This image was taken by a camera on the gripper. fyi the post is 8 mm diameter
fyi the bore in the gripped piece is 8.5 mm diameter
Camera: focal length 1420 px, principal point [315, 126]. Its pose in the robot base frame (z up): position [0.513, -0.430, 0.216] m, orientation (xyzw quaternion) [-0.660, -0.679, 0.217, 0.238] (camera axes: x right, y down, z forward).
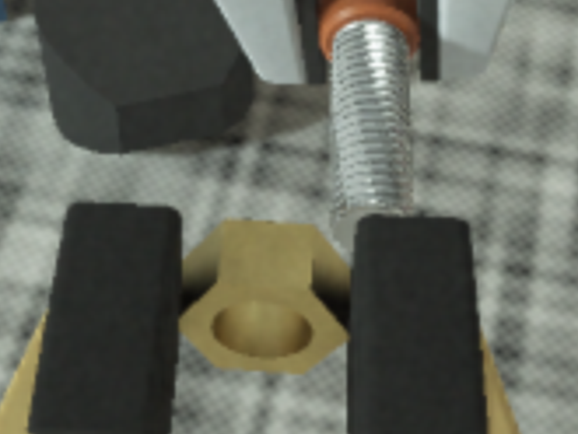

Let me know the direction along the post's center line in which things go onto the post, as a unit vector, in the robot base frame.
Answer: [-1.00, 0.00, -0.06]

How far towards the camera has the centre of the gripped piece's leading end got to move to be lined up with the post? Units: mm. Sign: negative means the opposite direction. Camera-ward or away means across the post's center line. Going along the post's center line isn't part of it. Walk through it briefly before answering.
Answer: Leading end at [268, 263], post at [372, 232]
Gap along the axis ≈ 7.9 mm
Pushed straight on, it lands at [271, 191]
Its miss has a component of 39.5 px closer to the camera
Scale that way ≈ 6.67 px/mm
Offset = 39.5 / 6.67 = 5.9 mm
Answer: -5.9

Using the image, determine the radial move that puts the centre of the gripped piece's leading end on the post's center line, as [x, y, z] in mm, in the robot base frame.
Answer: [0.3, 9.5, -5.6]

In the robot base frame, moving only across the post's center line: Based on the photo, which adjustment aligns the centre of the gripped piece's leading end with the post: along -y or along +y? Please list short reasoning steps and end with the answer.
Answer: Move right ≈ 9.3 mm, along [0.00, 1.00, 0.03]
Move farther from the camera ≈ 5.9 mm, along [0.06, 0.03, -1.00]
y: 9.3 × 1.0 + 5.9 × 0.03 = 9.5 mm
Answer: +y
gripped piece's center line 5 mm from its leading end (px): [263, 312]
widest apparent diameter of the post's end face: 83 px
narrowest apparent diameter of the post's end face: 49 px
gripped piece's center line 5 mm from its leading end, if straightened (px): [266, 312]
